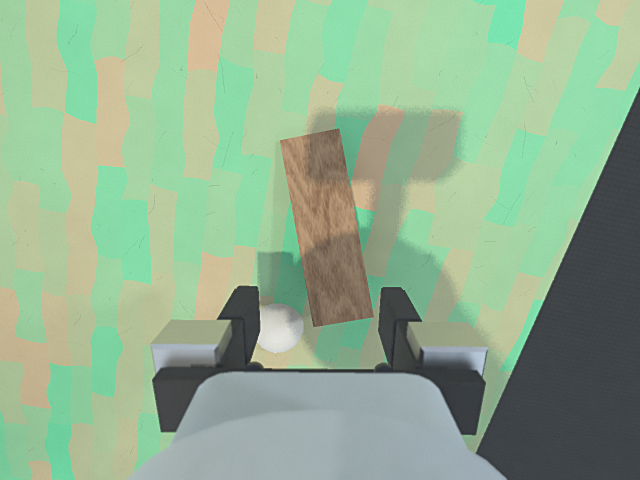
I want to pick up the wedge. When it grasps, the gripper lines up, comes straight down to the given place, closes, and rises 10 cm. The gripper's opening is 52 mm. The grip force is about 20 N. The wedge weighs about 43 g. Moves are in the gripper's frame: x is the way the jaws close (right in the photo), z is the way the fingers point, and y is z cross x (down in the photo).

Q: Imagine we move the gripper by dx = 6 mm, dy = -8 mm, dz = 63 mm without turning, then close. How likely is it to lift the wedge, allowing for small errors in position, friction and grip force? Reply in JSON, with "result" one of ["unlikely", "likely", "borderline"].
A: {"result": "likely"}
